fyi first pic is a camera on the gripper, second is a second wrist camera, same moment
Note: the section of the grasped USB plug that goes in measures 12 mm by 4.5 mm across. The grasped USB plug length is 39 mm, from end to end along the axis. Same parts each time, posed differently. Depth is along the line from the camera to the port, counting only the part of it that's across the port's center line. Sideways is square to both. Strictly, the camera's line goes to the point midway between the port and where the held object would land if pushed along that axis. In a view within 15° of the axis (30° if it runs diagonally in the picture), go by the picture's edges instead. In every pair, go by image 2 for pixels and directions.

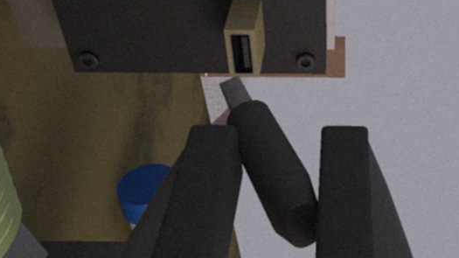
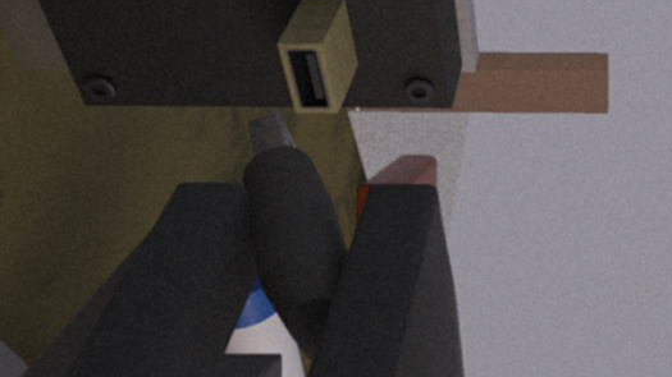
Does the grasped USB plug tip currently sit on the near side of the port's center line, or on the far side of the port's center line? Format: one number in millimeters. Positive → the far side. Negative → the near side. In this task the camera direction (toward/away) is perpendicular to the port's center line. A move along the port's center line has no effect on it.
-3

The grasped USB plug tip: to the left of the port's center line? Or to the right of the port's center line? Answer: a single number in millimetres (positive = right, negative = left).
0

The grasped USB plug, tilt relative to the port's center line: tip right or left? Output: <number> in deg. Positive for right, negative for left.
-19.2

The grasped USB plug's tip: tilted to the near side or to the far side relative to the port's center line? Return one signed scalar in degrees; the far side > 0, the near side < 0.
18.2

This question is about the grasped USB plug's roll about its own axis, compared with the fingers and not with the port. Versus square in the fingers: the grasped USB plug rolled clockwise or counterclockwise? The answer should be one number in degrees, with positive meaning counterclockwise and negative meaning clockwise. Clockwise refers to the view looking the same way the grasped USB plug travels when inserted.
11.8

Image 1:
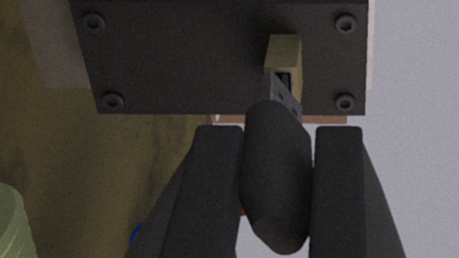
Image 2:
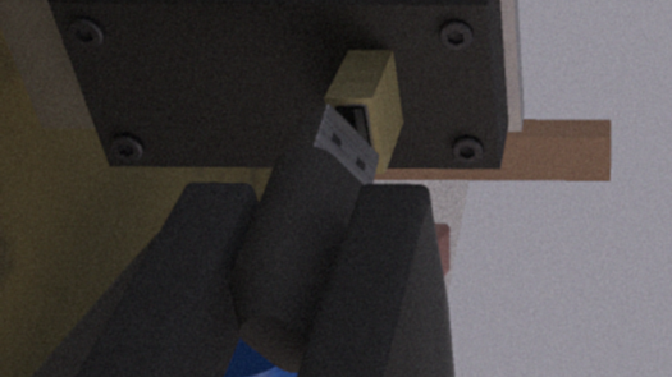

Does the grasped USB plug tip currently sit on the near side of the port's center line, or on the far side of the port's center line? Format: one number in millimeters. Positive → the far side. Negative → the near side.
-3

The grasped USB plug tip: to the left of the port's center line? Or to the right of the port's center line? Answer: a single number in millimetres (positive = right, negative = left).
-2

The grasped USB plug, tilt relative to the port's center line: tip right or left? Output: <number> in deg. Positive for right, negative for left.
-4.7

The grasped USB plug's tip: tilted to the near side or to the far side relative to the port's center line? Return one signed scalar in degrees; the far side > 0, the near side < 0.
2.5

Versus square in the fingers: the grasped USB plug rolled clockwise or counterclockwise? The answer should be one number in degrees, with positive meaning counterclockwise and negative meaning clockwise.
31.4
